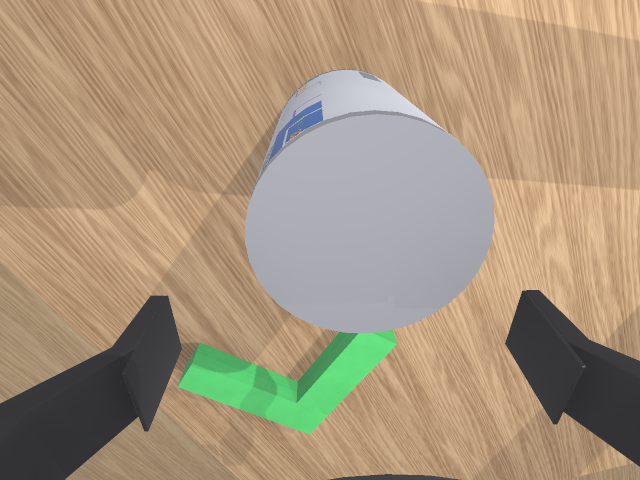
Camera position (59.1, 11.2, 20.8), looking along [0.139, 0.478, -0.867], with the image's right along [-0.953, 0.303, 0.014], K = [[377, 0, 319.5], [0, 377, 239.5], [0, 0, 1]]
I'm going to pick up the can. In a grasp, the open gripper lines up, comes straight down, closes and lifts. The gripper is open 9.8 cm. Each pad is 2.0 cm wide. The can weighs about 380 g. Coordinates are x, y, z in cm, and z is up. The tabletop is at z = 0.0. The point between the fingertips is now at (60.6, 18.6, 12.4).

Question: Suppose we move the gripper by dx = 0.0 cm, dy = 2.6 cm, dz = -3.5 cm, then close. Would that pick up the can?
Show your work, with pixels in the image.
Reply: Open fingertips: (234, 308) and (476, 305)
Their height above the table: 8.9 cm
Way in: clear.
The fingers overlap it by 2.1 cm from their tips.
They meet a corner or a slope.
That's too steep for friction to hold.
Answer: No.
